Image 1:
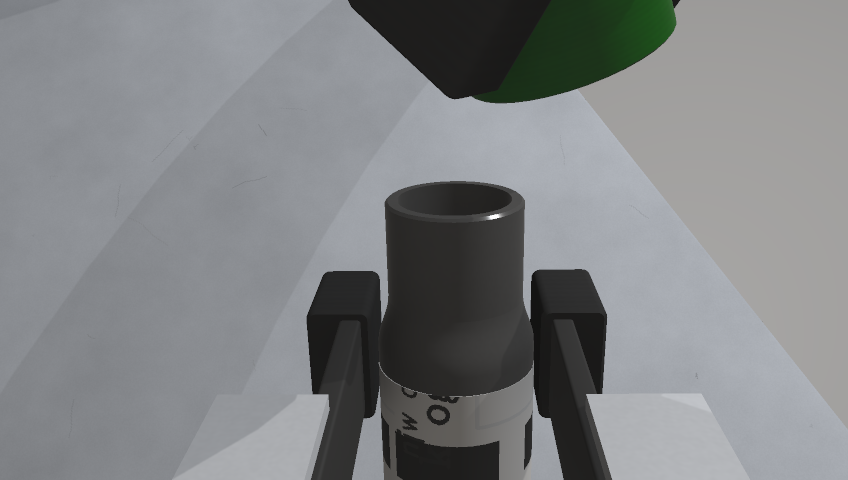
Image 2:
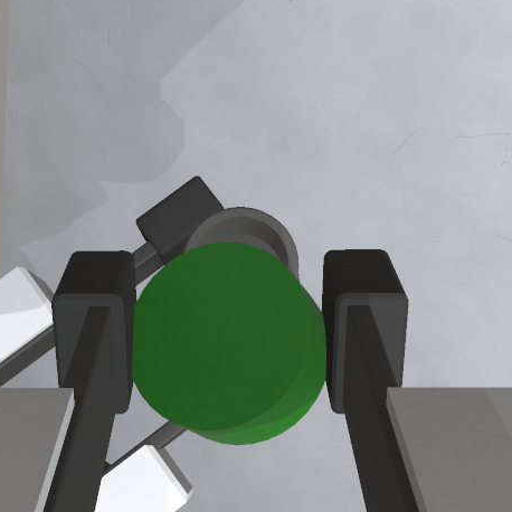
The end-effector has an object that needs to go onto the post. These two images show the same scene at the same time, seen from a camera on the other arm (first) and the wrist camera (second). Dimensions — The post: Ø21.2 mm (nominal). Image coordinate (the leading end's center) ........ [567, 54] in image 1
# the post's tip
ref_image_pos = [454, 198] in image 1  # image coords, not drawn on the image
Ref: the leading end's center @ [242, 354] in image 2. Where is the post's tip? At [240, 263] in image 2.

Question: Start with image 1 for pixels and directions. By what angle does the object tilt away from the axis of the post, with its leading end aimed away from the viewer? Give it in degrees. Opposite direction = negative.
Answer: 11
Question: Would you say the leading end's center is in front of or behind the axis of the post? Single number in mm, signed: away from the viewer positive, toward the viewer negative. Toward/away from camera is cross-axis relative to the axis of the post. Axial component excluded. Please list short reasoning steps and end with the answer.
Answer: Leading end at [567, 54], post at [454, 198]
Gap along the axis ≈ 22.1 mm
Pushed straight on, it lands at [561, 219]
Its miss has a component of 20.1 px toward the viewer
Scale that way ≈ 2.03 px/mm
Offset = 20.1 / 2.03 = 9.9 mm
Final answer: -9.9
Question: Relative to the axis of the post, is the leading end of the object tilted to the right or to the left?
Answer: right
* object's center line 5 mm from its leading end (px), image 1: [556, 17]
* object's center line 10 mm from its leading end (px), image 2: [220, 337]
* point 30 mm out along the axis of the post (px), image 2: [241, 225]
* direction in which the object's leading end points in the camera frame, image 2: [0.35, 0.36, 0.87]
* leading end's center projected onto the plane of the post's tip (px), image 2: [241, 365]
